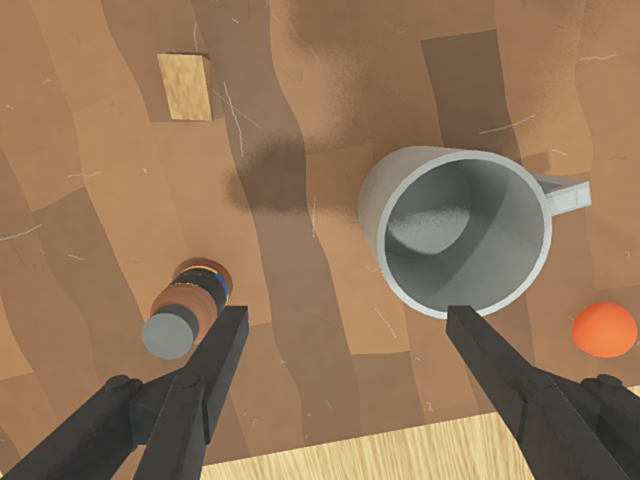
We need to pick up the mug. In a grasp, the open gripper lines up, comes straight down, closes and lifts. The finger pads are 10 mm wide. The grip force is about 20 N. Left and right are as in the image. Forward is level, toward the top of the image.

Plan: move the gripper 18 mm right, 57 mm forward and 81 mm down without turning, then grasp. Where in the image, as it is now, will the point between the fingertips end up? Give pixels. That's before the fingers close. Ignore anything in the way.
(373, 143)

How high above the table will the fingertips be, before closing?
72 mm

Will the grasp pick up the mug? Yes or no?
No

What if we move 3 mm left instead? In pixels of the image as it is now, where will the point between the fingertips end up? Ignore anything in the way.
(337, 319)

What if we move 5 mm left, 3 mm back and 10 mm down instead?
(331, 315)
